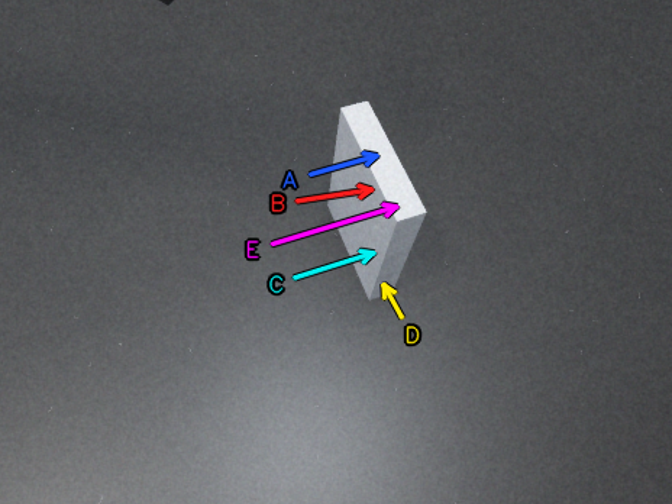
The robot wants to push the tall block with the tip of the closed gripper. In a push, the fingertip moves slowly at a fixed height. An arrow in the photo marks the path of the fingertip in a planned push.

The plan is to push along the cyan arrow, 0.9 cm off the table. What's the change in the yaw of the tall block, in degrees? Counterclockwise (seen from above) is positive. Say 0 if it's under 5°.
23
